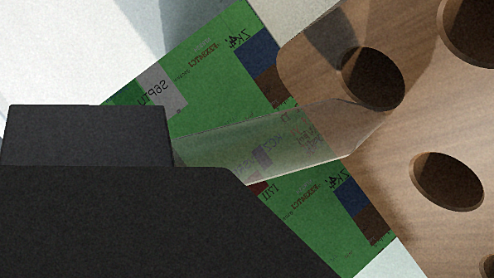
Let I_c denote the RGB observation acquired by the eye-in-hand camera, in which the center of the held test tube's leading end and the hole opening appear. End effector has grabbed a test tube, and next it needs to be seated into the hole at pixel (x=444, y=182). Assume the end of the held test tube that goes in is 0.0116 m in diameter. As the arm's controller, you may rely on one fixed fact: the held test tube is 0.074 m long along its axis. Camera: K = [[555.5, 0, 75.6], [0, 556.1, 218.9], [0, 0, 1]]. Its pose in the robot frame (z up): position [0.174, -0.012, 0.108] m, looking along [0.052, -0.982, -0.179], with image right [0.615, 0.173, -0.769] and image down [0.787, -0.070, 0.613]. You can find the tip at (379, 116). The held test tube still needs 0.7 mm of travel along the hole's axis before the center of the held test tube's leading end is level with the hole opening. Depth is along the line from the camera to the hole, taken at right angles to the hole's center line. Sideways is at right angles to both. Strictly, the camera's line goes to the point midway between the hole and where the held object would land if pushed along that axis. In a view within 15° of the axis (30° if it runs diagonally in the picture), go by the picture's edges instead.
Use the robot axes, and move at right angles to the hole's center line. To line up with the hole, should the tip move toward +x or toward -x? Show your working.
Move toward the bottom of the picture ≈ 17.1 mm, along [0.94, 0.35, 0.00]
Move further from the camera ≈ 3.7 mm, along [0.35, -0.94, 0.00]
x: 17.1 × 0.94 + 3.7 × 0.35 = 17.4 mm
=> +x
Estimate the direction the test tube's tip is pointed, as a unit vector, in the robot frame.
[0.38, -0.05, -0.92]
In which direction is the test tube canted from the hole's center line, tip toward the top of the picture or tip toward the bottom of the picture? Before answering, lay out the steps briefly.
Tip at (379, 116)
30 mm back along its center line: (247, 152)
If it were straight, that would be at (271, 209)
The difference has a component of 55.4 px toward the top of the picture
At about 5.47 px/mm, that's 55.4 / 5.47 = 10.1 mm
Its back end leans asin(10.1 / 30) = 20° that way, so its tip points toward the bottom of the picture
=> Down
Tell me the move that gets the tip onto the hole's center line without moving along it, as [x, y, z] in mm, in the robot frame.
[17.4, 2.6, 0.0]
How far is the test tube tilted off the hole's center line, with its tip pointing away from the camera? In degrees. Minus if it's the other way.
11
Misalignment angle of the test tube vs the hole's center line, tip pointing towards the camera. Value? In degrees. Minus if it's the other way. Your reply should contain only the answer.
-11
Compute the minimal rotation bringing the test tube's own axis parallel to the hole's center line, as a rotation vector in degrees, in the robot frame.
[3, 22, 0]
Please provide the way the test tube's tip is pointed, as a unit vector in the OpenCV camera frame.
[0.94, -0.26, 0.23]
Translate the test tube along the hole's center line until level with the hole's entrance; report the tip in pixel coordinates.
(382, 114)
